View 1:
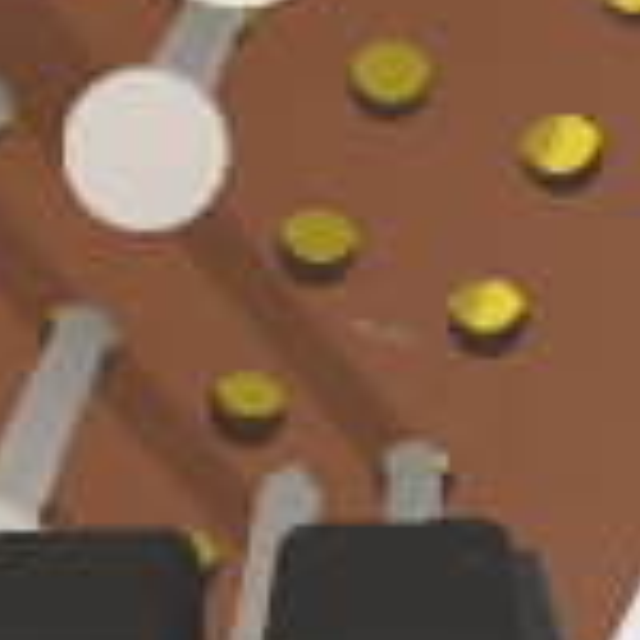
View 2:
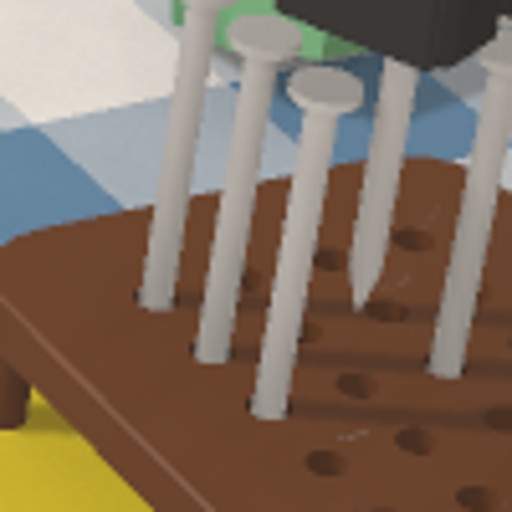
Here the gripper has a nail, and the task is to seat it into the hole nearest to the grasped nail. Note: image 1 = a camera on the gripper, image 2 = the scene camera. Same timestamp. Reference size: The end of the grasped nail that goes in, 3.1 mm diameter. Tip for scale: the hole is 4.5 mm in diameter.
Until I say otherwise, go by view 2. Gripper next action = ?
Shift the nail 1.4 mm right and 2.9 mm away from the camera. Then slide it straight in.
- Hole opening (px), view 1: [246, 410]
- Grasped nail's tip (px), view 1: [293, 468]
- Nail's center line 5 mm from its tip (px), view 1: [288, 502]
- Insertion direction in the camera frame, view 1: [0.00, -0.41, 0.91]
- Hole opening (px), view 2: [358, 385]
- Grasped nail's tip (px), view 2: [358, 309]
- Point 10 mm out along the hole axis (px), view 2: [375, 297]
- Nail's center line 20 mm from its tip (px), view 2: [391, 124]
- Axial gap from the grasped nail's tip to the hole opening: 10.1 mm
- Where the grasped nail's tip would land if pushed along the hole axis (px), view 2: [341, 398]
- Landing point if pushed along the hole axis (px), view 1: [303, 409]
